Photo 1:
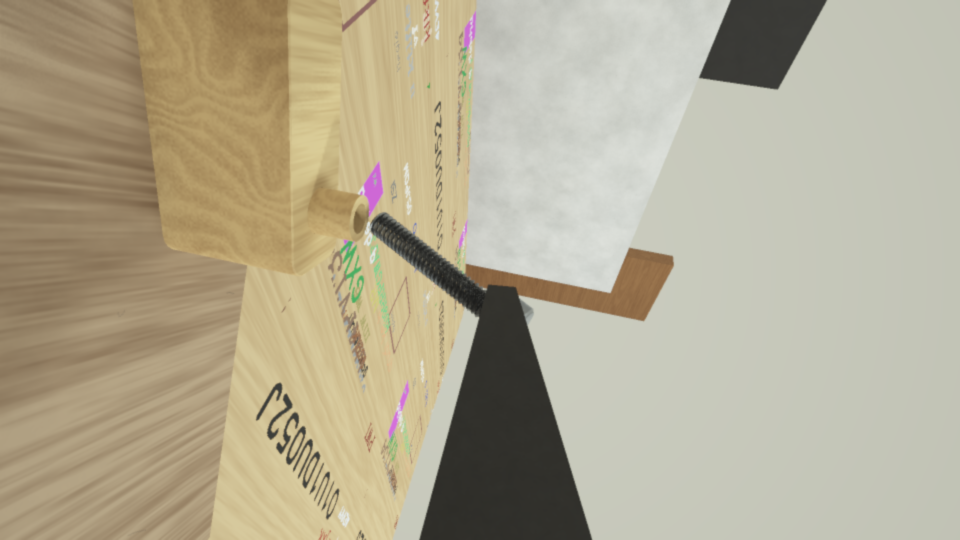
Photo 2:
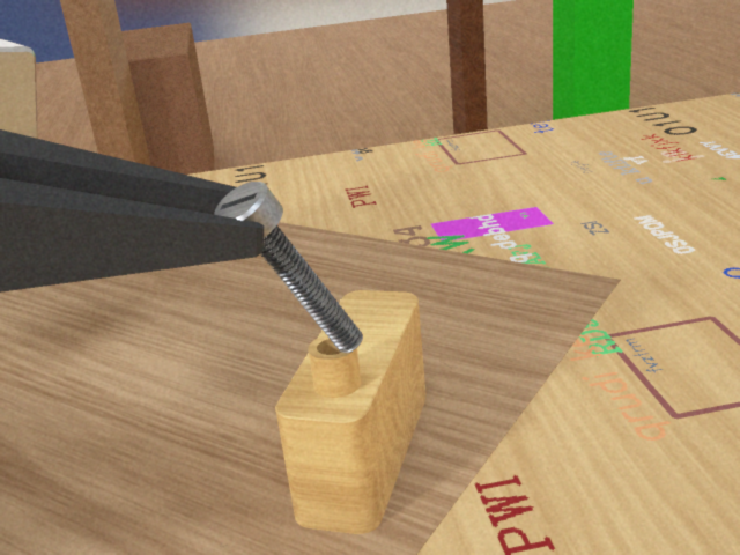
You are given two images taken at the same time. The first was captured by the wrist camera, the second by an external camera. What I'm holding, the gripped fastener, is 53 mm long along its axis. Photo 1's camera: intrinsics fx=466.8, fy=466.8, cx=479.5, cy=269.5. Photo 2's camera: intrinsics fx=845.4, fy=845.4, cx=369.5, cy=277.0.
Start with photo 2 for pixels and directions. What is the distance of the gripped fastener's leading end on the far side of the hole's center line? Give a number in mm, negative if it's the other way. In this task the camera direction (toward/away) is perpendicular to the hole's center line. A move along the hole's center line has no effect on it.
-4.4
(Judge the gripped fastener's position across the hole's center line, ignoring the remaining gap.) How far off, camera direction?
4.4 mm too close to the camera.
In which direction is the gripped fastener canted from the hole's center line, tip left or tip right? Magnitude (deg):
24.6 degrees right
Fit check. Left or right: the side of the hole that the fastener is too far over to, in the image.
Right
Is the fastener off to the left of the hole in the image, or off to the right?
It's off to the right.
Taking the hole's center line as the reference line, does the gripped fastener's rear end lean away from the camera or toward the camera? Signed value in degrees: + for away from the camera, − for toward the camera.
-11.5
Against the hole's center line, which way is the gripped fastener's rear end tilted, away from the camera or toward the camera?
toward
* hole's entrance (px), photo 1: (359, 218)
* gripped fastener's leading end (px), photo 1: (378, 222)
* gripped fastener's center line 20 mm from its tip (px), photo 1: (427, 260)
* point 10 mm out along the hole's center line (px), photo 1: (393, 225)
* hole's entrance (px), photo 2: (332, 346)
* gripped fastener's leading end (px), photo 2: (351, 342)
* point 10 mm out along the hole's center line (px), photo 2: (328, 314)
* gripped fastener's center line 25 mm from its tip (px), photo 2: (302, 281)
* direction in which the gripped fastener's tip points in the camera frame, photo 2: [0.48, 0.66, 0.58]
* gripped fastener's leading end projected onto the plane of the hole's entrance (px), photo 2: (352, 352)
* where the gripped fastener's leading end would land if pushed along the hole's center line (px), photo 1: (368, 220)
